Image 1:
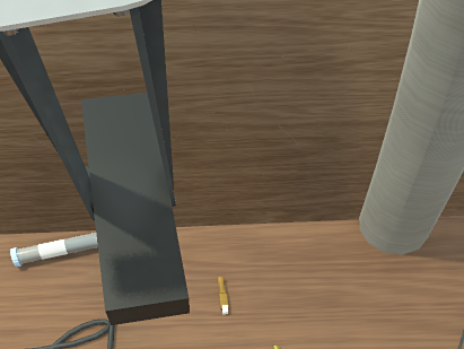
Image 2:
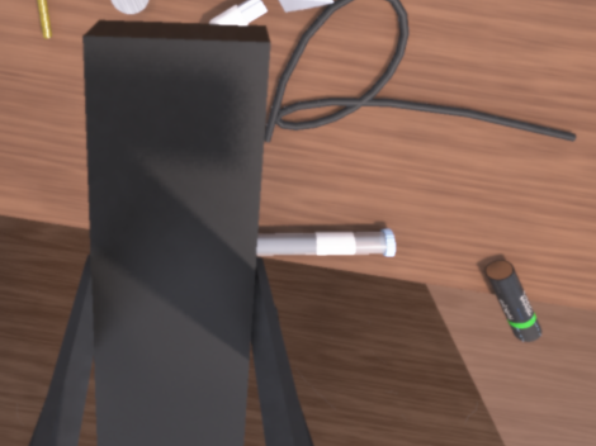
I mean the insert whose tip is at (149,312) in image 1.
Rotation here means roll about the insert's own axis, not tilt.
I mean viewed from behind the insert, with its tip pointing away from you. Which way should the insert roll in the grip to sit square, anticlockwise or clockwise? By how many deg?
4° clockwise
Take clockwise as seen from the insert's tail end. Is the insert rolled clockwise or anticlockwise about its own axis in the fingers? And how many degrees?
4° anticlockwise
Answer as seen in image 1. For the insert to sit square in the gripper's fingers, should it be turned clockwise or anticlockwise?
Anticlockwise
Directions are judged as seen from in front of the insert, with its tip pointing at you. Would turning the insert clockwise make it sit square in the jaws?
No
